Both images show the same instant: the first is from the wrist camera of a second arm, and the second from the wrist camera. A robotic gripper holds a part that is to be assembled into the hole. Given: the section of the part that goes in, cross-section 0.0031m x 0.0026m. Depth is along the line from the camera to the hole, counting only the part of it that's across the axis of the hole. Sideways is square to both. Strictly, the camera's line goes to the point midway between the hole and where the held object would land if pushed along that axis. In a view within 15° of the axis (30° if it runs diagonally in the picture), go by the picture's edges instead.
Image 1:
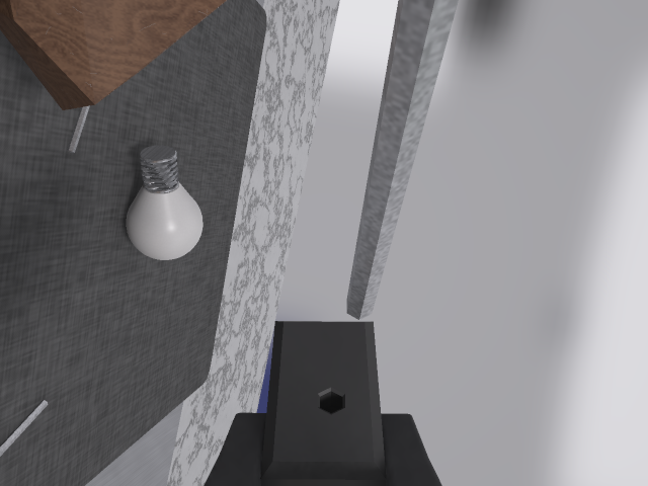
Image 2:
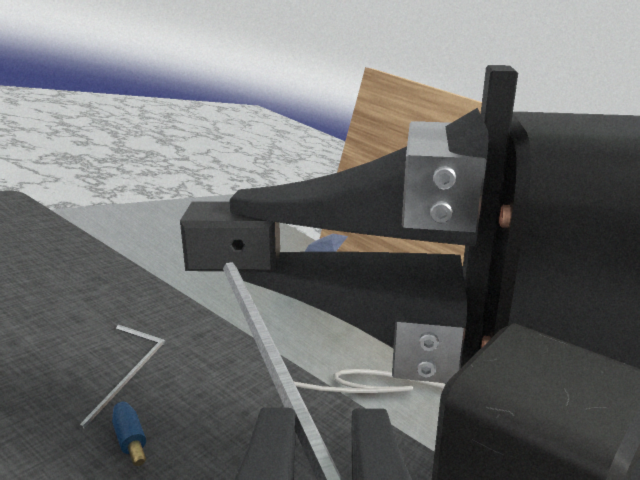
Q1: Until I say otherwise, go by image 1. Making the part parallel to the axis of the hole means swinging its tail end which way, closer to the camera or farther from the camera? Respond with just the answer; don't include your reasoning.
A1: farther

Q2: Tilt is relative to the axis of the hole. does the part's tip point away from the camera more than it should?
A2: yes

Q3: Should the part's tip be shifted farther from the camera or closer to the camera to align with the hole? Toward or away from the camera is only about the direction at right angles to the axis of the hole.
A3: farther

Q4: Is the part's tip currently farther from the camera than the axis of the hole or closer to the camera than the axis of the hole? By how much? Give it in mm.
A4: 0.8 mm closer

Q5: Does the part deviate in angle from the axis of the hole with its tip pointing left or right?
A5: left

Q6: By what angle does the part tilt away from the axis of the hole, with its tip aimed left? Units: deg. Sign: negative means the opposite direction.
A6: 3

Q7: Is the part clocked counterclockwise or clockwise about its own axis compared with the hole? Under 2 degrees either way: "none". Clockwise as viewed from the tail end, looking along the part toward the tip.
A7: none

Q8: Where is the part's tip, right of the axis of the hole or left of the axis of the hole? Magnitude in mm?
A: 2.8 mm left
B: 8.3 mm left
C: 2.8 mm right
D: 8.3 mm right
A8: C

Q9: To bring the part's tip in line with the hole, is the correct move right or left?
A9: left
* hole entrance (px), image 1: (331, 400)
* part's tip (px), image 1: (358, 307)
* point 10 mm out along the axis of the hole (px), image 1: (332, 350)
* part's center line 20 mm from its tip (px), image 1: (382, 201)
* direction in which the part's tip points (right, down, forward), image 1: [-0.04, 0.50, 0.86]
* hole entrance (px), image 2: (237, 245)
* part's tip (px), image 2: (229, 267)
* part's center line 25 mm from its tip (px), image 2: (253, 319)
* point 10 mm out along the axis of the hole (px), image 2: (231, 262)
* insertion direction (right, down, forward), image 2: [0.01, -0.41, 0.91]
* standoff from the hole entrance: 18.3 mm
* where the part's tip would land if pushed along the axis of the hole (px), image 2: (240, 236)
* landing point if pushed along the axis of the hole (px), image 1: (352, 406)
